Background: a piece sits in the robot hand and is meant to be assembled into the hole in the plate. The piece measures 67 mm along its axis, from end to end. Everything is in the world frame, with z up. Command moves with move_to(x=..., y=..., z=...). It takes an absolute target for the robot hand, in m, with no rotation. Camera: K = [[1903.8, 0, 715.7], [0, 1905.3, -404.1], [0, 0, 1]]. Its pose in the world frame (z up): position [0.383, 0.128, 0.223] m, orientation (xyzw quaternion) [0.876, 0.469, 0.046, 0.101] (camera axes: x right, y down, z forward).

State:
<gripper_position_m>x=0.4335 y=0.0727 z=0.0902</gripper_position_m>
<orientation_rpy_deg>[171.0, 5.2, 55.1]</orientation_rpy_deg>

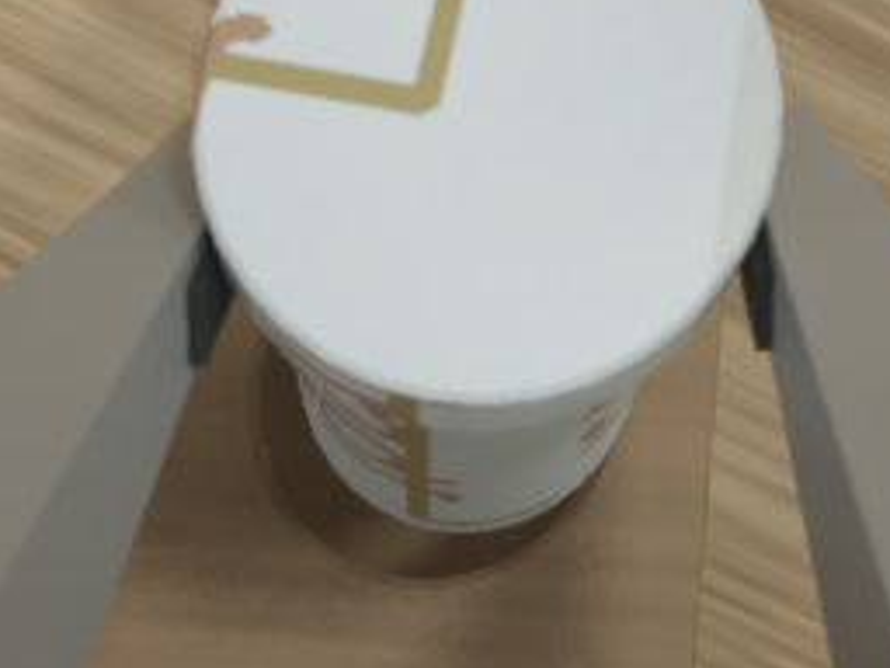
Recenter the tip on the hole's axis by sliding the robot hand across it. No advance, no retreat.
move_to(x=0.4316, y=0.0696, z=0.0908)
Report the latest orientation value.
[171.0, 5.2, 55.1]
